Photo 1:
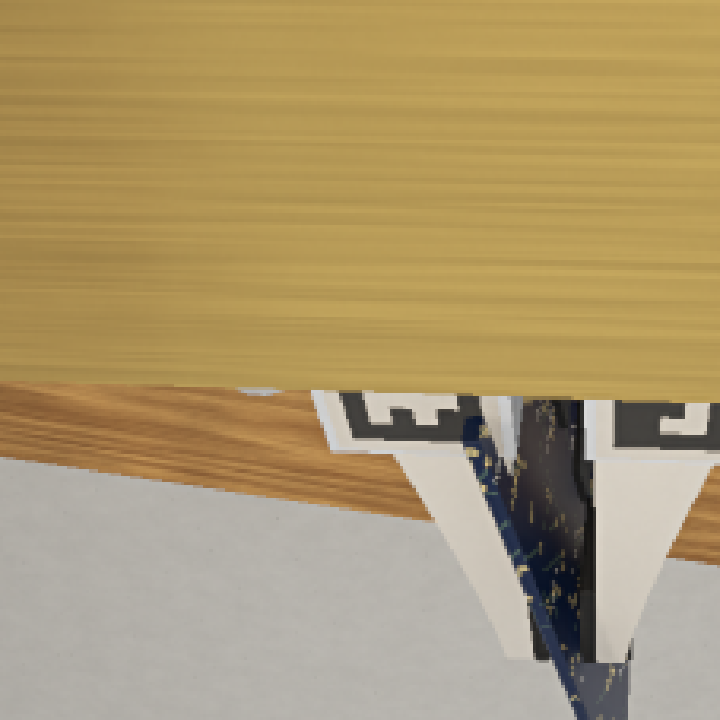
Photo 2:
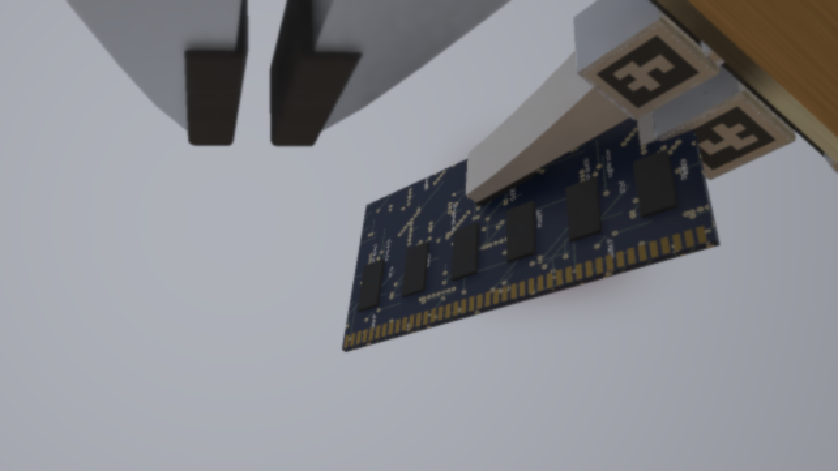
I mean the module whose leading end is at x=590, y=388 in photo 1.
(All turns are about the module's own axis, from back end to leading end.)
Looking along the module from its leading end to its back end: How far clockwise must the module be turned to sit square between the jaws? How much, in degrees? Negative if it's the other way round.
-9.4

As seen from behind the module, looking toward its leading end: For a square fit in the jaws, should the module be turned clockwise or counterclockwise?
Clockwise
